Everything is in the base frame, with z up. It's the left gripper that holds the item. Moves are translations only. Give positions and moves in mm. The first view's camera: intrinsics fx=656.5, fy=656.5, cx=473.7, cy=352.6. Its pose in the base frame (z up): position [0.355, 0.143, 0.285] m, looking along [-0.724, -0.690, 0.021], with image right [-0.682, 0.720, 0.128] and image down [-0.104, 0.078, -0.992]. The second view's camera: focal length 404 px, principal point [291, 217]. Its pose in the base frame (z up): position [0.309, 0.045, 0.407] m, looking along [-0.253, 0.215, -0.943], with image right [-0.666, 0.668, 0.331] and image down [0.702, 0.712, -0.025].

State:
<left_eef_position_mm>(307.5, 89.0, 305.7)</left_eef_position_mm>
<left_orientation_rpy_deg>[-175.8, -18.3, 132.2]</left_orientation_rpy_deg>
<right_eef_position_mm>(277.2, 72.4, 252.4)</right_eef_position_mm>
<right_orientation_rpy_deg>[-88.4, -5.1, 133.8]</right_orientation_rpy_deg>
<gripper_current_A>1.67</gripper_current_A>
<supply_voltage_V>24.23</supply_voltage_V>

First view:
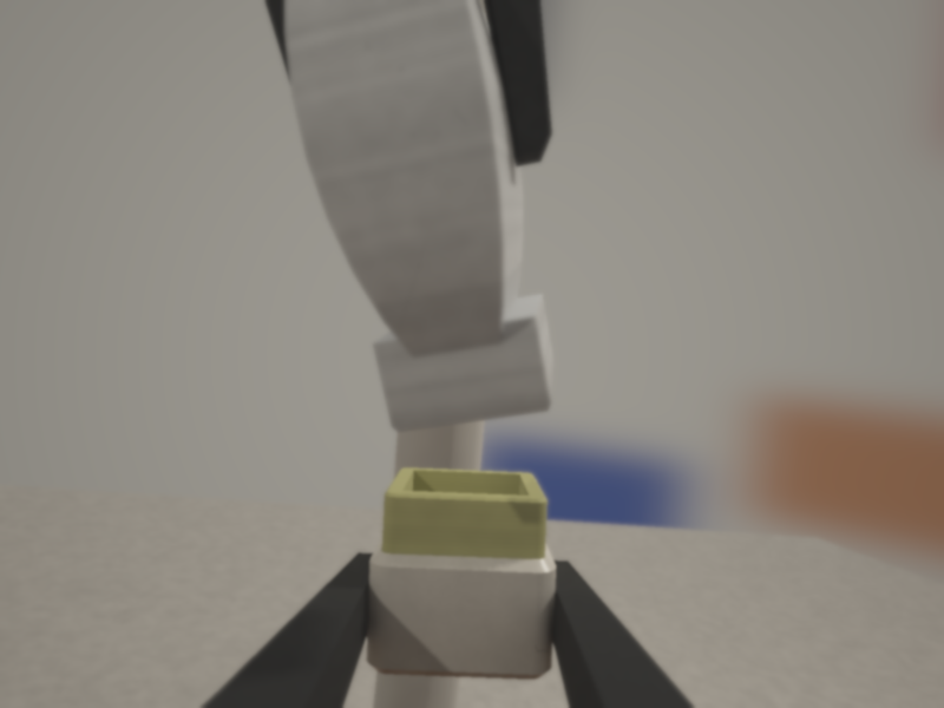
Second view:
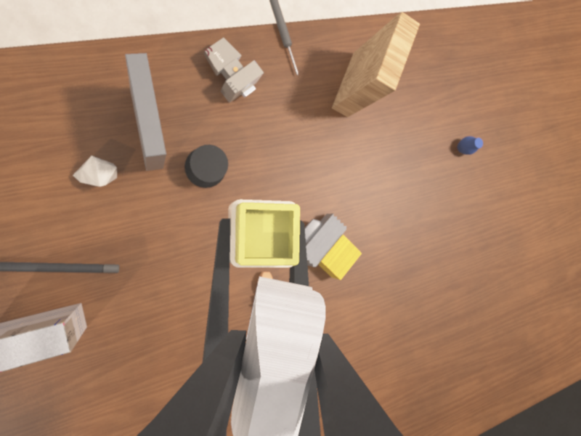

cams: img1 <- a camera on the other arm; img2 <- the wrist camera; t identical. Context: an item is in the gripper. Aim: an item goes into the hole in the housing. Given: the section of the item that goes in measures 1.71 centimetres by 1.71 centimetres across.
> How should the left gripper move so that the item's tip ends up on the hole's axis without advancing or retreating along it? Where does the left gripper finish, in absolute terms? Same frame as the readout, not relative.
(291.9, 72.2, 305.7)
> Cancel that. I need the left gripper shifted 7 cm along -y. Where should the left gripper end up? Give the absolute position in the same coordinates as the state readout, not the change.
(307.5, 19.0, 305.7)
